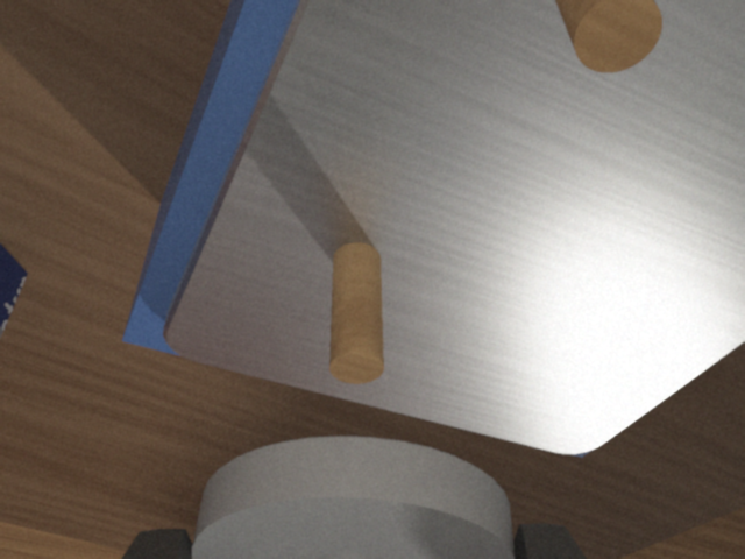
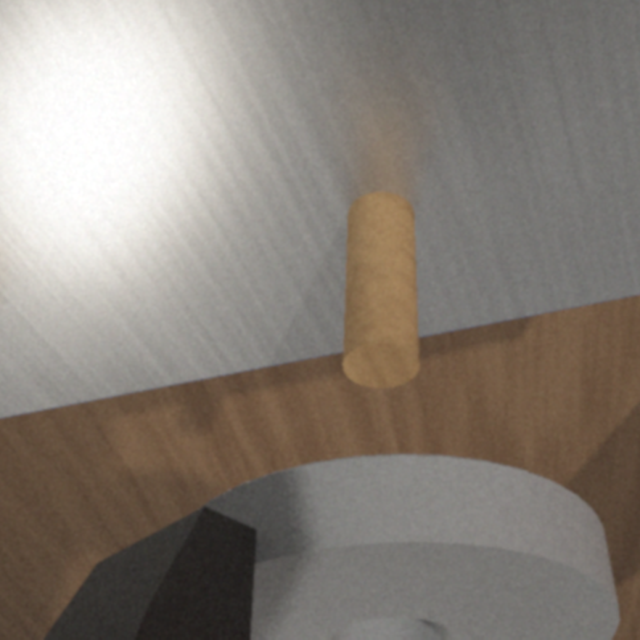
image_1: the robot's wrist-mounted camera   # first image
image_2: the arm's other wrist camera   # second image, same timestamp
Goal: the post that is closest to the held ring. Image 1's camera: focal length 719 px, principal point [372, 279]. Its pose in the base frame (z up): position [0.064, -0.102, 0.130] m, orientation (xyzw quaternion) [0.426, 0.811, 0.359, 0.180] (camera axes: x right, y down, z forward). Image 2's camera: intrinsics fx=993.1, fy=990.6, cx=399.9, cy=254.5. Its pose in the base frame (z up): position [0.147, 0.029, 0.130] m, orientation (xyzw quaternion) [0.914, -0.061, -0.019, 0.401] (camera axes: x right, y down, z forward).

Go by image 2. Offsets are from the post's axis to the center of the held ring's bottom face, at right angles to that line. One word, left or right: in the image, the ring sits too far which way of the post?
right
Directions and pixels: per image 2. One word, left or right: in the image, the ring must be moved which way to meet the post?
left
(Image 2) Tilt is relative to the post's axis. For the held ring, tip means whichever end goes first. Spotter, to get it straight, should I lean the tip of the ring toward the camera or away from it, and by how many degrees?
Away from the camera, 1.9°
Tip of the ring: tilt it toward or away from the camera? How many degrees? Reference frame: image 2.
Away, 1.9°
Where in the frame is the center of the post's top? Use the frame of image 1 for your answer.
[356, 368]
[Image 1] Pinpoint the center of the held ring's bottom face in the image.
[356, 512]
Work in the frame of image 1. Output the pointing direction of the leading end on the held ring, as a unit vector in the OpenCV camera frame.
[0.03, -0.74, 0.67]
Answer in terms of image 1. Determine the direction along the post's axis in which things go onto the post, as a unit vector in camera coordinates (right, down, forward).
[-0.01, -0.74, 0.68]
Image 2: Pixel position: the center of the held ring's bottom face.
[388, 560]
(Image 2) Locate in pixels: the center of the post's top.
[381, 366]
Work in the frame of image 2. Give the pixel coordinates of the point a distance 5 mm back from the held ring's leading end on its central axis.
[390, 615]
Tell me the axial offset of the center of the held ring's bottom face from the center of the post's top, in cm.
2.16 cm
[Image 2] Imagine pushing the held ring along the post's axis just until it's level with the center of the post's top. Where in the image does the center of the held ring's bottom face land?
[387, 363]
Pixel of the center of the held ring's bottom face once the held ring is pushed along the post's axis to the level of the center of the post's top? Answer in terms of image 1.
[356, 371]
